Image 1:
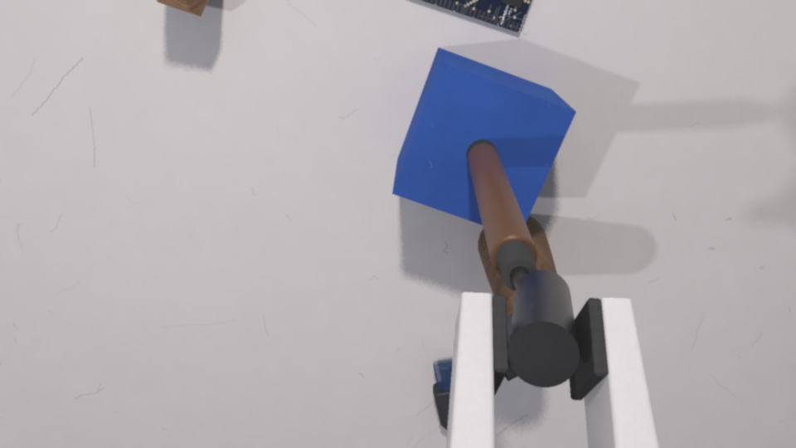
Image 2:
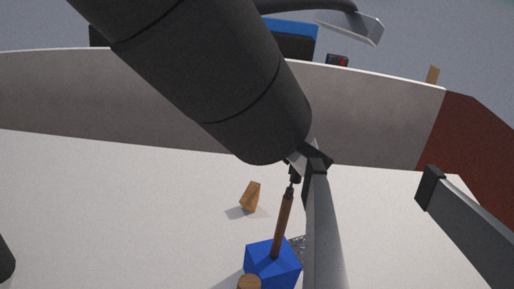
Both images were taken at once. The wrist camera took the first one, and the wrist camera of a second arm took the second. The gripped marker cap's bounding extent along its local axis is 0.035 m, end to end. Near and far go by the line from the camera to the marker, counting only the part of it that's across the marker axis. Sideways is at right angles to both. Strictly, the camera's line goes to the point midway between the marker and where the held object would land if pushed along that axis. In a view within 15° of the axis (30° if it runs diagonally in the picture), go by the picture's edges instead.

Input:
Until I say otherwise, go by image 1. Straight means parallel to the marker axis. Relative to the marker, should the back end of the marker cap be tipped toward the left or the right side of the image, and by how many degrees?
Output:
Toward the right side, 5.7 degrees
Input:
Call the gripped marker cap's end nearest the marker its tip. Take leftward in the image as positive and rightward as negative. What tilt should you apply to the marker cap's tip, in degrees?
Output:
5.7°
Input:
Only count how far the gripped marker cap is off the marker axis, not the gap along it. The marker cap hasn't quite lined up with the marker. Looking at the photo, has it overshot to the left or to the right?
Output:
It has overshot to the right.
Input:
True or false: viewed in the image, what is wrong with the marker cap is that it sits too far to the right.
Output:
True
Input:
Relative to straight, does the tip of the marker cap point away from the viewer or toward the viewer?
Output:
away
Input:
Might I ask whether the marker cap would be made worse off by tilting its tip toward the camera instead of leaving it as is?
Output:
No
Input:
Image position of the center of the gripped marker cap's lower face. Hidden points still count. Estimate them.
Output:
x=542, y=295
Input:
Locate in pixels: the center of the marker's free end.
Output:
x=523, y=288
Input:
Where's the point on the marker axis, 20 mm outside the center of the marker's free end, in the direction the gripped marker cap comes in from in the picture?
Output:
x=537, y=331
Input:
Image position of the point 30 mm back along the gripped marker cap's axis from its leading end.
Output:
x=543, y=343
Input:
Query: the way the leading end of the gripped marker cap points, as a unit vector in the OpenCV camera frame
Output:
[0.21, -0.19, 0.96]
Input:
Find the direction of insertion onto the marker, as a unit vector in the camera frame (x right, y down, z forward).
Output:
[0.05, -0.36, 0.93]
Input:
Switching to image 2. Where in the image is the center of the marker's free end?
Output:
x=291, y=183
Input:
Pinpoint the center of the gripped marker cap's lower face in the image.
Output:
x=295, y=181
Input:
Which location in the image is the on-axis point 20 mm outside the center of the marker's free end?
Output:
x=295, y=167
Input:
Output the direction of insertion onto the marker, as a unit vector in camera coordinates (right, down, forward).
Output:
[-0.11, 0.84, 0.53]
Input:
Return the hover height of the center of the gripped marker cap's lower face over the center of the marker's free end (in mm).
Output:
4.6 mm
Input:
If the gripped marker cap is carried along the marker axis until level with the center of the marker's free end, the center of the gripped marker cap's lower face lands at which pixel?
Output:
x=294, y=185
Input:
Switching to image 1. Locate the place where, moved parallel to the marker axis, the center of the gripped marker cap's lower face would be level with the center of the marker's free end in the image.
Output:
x=539, y=286
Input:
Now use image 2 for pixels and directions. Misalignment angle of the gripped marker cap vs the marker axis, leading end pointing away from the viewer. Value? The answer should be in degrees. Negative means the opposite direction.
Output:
-13.1
